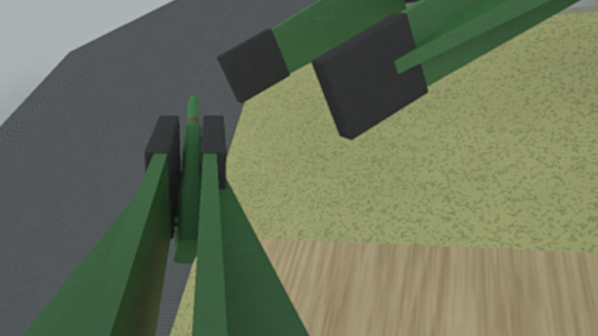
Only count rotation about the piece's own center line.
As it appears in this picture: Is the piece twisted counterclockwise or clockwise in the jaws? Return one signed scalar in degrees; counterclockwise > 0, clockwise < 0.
-13
